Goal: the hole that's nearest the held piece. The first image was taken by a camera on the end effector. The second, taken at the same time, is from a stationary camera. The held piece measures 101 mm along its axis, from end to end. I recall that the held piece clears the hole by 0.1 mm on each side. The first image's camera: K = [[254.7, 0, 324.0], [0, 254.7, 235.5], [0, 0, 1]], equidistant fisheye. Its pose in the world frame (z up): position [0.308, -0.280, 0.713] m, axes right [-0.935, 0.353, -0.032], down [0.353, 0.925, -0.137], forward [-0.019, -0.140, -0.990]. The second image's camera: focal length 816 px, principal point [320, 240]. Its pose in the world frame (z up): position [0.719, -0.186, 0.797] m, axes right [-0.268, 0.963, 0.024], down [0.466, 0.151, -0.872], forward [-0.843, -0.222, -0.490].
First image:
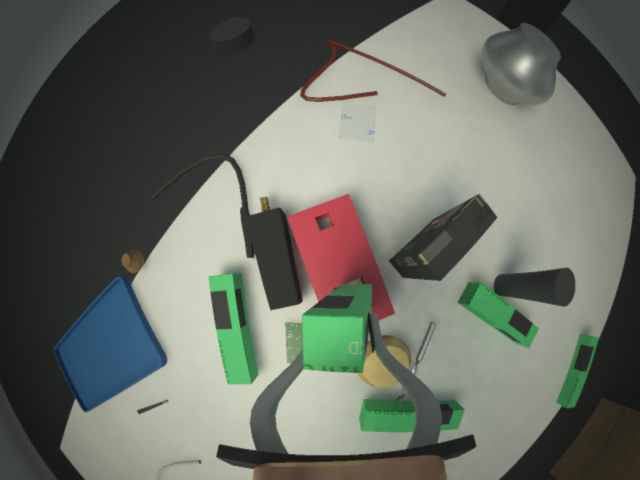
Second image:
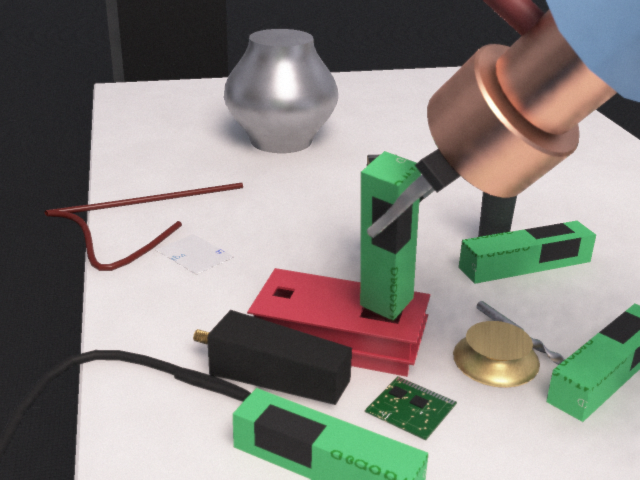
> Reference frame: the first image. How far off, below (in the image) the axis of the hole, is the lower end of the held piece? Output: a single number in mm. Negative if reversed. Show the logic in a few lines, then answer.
Tip at [355, 299], hole at [353, 296]
Gap along the axis ≈ 5.3 mm
Pushed straight in, it lands at [355, 299]
Its miss has a component of 2.1 px down in the image
Scale that way ≈ 1.25 px/mm
Offset = 2.1 / 1.25 = 1.7 mm
Answer: 1.7
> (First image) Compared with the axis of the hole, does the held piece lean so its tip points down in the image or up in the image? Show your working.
Tip at [355, 299]
50 mm back along its center line: [348, 314]
If it were straight, that would be at [363, 309]
The difference has a component of 5.6 px down in the image
At about 1.69 px/mm, that's 5.6 / 1.69 = 3.3 mm
Its tail end leans asin(3.3 / 50) = 4° that way, so its tip points up in the image
Answer: Up
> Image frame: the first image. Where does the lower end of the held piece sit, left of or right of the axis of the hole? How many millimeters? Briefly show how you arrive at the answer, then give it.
Tip at [355, 299], hole at [353, 296]
Gap along the axis ≈ 5.3 mm
Pushed straight in, it lands at [355, 299]
Its miss has a component of 2.2 px right
Scale that way ≈ 1.26 px/mm
Offset = 2.2 / 1.26 = 1.7 mm
Answer: 1.7 mm right
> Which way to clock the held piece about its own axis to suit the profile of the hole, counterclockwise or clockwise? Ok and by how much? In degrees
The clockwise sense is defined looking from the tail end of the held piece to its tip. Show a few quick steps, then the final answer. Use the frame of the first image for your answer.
Across its tip, its midline runs from [341, 299] to [370, 299]
Matched to the hole, that would run from [342, 304] to [369, 294]
So it's rolled about 20° clockwise
Answer: 20° counterclockwise
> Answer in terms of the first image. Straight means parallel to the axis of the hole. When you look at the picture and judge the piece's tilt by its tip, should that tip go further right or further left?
The tip should go further left.
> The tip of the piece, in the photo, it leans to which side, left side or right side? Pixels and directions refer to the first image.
right
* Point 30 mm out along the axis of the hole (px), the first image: [356, 301]
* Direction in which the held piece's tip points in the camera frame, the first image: [0.21, 0.07, 0.98]
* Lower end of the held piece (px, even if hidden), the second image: [386, 302]
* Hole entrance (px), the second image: [382, 309]
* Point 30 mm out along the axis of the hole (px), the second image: [385, 268]
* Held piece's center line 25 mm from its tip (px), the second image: [387, 272]
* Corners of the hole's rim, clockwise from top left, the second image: [367, 296], [405, 302], [398, 323], [359, 316]
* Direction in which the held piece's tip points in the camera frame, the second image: [0.03, 0.77, 0.64]
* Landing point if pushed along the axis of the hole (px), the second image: [386, 309]
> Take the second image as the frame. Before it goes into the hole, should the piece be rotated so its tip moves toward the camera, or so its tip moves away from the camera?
It should be rotated so its tip moves toward the camera.
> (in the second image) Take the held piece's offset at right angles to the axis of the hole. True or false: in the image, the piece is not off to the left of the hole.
True
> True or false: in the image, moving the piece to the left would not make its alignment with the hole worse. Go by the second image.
True
